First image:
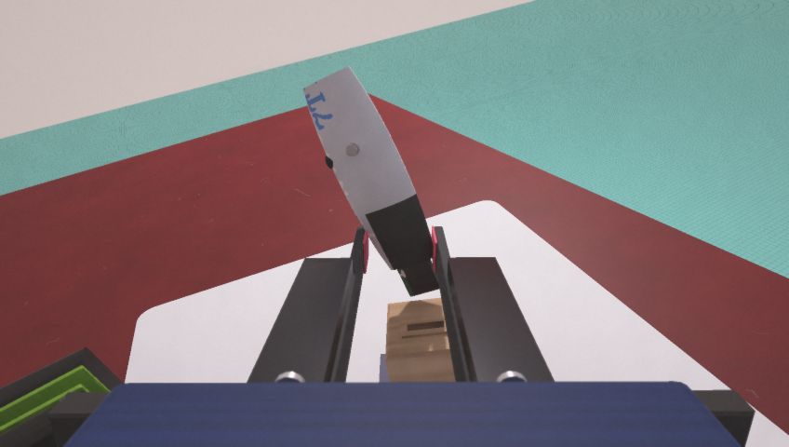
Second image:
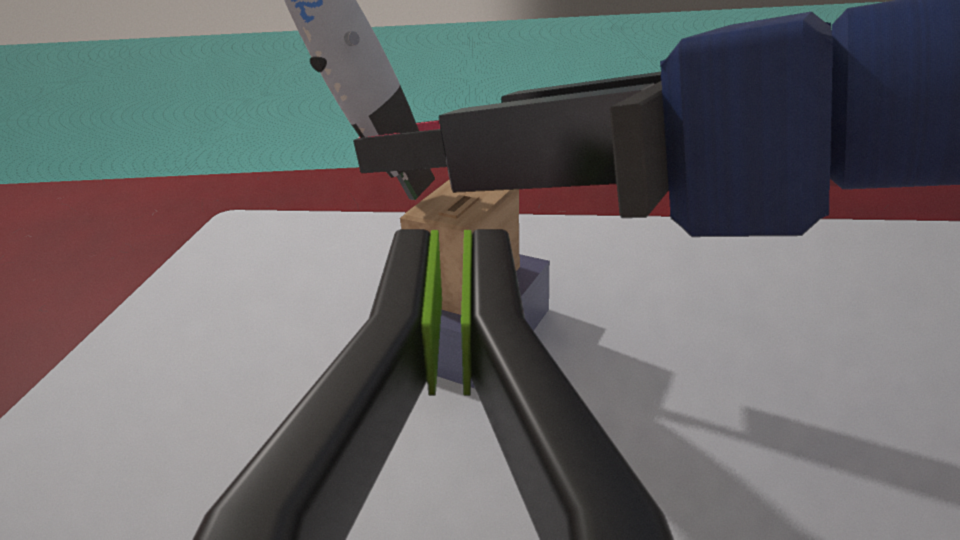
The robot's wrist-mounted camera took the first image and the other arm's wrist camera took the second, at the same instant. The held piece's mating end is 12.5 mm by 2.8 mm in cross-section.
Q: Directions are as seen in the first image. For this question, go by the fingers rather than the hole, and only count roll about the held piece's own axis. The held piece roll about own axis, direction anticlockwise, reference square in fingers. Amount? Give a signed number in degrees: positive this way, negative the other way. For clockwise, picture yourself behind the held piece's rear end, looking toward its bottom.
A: -16
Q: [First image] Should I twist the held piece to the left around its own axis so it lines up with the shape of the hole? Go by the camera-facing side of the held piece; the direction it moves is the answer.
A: No
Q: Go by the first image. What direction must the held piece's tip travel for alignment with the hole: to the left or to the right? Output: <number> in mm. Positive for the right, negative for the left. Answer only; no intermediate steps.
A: -2.2
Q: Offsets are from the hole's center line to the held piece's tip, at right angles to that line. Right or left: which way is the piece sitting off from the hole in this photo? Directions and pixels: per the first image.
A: right
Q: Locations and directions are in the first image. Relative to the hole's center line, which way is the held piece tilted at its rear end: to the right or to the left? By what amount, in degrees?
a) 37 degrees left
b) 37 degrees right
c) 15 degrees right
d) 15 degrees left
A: d
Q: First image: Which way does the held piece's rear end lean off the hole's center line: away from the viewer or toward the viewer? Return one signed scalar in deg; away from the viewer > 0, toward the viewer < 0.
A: 15
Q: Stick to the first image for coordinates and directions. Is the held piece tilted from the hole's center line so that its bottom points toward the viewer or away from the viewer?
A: Toward
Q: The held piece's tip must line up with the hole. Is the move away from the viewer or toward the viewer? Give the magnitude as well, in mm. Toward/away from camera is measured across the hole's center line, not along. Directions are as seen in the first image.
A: 15.4 mm toward
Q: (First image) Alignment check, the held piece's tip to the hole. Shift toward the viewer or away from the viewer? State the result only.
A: Toward
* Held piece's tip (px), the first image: [426, 291]
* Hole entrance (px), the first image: [425, 325]
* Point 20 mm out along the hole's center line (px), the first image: [417, 279]
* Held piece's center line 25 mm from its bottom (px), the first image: [398, 231]
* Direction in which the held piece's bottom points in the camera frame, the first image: [0.41, 0.88, 0.25]
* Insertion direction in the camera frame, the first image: [0.15, 0.85, 0.50]
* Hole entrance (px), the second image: [459, 203]
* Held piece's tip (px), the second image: [422, 189]
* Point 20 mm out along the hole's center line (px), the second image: [455, 149]
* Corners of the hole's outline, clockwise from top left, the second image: [446, 210], [464, 195], [471, 197], [454, 212]
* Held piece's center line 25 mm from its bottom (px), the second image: [391, 131]
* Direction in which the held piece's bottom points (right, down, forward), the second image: [0.37, 0.71, 0.61]
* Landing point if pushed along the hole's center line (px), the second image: [423, 195]
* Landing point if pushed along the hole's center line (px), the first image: [427, 295]
